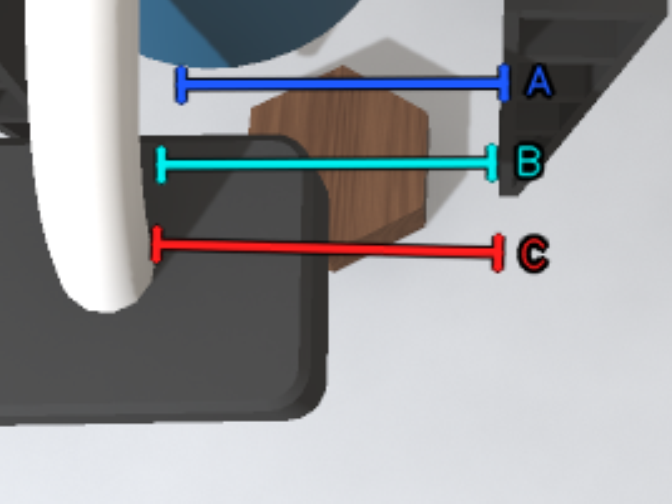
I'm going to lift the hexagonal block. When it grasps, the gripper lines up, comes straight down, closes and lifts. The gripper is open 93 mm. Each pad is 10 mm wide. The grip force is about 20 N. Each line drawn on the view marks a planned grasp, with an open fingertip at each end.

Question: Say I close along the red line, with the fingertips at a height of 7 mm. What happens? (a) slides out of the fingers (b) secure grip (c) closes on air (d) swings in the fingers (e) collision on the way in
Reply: a
